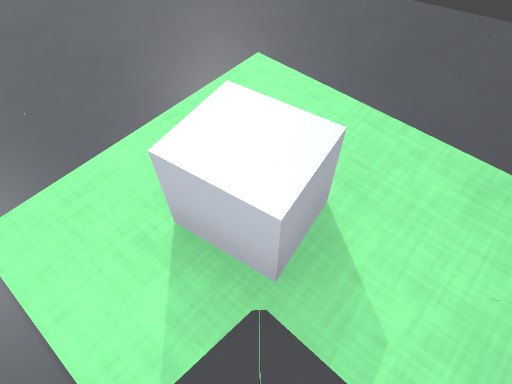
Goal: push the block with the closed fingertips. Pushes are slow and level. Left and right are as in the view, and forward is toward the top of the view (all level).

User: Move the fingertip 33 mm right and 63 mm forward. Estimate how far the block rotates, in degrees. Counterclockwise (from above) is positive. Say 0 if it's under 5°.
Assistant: 0

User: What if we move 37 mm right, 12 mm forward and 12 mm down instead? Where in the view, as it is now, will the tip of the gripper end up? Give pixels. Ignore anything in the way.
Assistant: [339, 304]

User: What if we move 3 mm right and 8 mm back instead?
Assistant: [267, 344]

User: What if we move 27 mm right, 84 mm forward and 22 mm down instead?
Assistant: [304, 191]
